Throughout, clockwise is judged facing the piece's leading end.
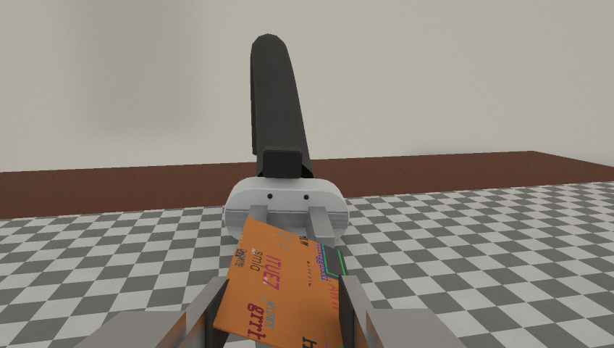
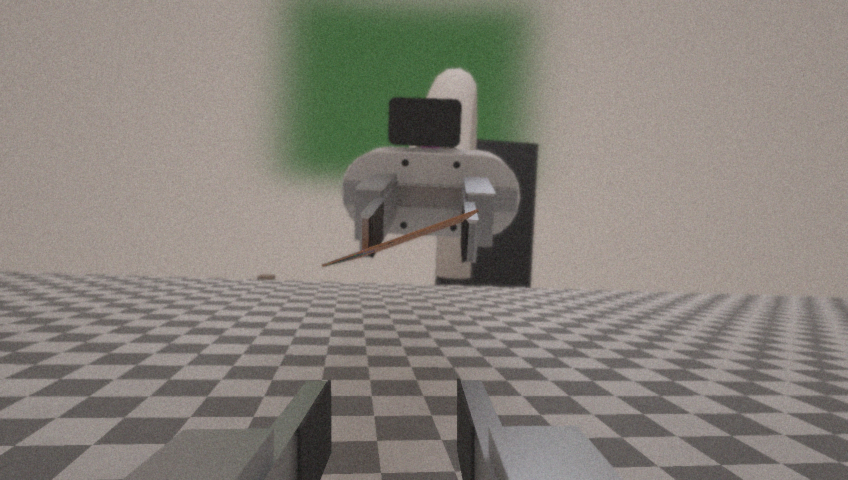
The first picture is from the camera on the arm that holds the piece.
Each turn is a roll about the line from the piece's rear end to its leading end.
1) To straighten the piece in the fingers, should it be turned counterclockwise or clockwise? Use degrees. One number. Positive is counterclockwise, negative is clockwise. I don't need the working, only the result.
-22
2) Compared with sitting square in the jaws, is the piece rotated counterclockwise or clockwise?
Counterclockwise
